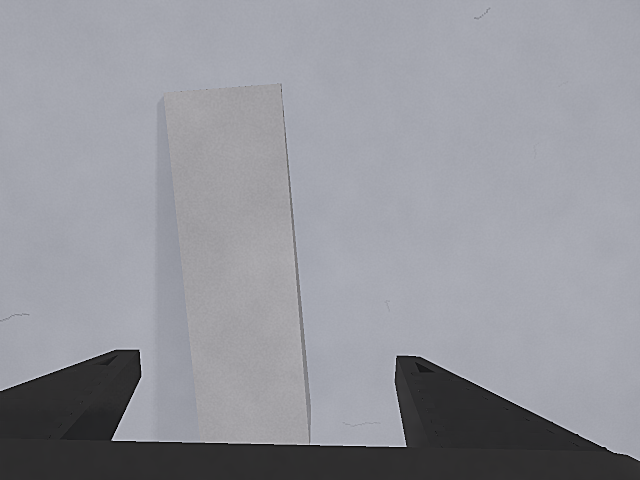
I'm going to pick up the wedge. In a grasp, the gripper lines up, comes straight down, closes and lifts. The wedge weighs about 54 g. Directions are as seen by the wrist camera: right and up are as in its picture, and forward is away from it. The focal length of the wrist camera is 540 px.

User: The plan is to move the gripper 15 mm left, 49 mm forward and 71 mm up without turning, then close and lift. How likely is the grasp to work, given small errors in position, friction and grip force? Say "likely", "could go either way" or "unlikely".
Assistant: could go either way

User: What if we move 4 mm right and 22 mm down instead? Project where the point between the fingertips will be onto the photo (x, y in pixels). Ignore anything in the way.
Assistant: [284, 464]

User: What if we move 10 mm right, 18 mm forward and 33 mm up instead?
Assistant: [314, 217]
